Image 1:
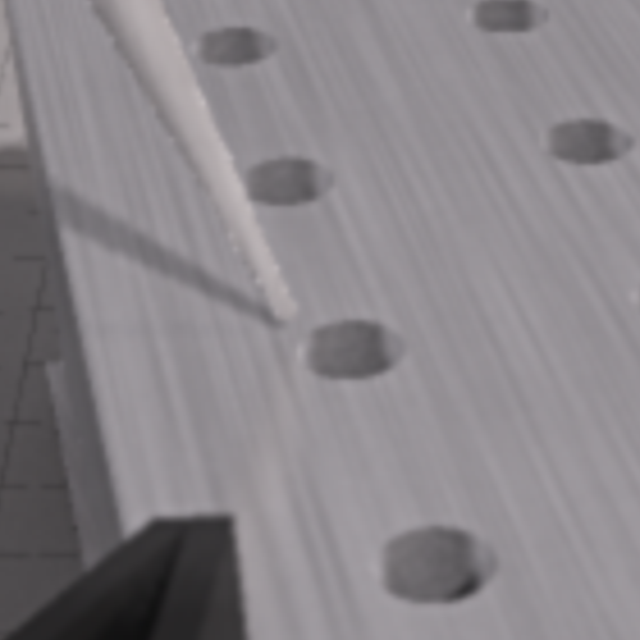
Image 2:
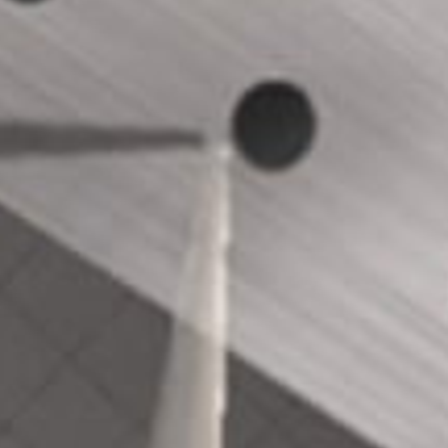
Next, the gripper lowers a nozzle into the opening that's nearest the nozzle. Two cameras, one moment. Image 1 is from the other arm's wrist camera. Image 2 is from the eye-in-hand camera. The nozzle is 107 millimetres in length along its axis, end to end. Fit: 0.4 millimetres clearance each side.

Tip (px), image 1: [287, 313]
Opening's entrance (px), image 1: [351, 349]
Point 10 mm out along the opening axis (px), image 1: [342, 218]
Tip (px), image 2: [219, 150]
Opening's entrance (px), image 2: [273, 126]
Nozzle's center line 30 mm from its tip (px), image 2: [193, 381]
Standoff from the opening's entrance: 1.6 mm
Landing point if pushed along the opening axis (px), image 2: [218, 146]
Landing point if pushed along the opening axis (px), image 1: [289, 334]

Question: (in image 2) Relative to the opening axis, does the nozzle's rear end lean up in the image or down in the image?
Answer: Down

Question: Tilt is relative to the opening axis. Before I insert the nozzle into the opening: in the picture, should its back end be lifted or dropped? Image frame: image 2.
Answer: Lifted

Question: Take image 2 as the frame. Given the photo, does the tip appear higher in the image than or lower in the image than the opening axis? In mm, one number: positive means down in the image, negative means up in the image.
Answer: 1.5

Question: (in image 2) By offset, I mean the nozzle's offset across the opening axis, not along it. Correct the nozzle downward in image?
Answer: No

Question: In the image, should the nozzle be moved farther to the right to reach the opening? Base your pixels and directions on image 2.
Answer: Yes

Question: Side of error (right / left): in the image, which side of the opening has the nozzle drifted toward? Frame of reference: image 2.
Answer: Left

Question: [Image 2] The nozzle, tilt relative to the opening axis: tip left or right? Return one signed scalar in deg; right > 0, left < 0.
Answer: 5

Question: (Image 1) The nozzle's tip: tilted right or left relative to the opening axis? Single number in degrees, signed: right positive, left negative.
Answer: 17

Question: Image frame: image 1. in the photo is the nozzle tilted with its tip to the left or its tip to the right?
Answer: right
